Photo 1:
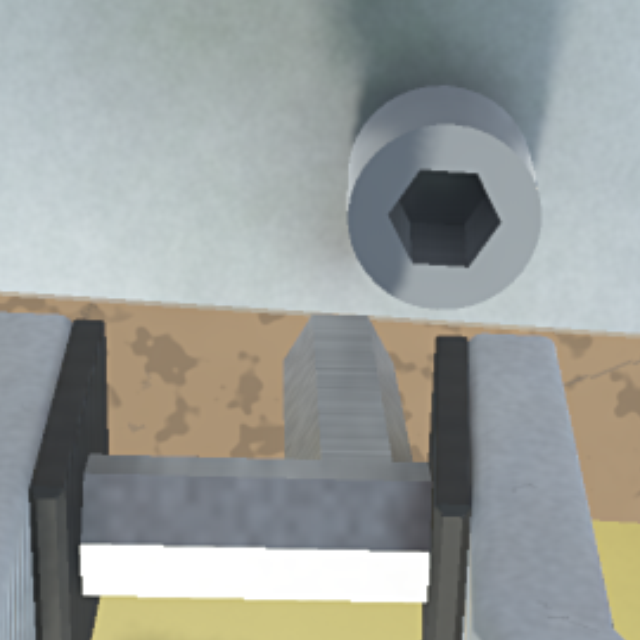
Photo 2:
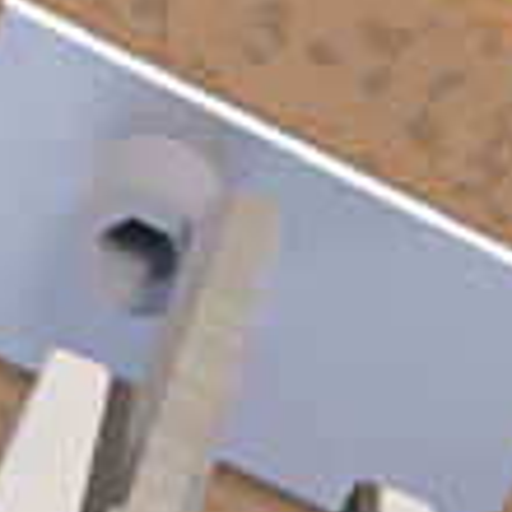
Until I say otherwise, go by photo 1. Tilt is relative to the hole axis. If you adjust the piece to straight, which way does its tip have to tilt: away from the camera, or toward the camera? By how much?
Toward the camera, 9 degrees
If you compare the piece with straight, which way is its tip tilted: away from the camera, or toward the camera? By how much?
Away from the camera, 9 degrees
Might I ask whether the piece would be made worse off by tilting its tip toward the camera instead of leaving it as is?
No
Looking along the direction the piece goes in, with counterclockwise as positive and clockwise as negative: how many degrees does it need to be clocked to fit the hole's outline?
-2°
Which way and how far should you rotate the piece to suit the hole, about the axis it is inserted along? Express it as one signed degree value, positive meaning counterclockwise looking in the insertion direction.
-2°
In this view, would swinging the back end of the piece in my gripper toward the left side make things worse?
No
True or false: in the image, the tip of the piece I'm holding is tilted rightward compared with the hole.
False
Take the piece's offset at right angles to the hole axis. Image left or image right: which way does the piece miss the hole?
Image left
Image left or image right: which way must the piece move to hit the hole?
Image right
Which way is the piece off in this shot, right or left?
It's off to the left.
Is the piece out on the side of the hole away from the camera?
Yes
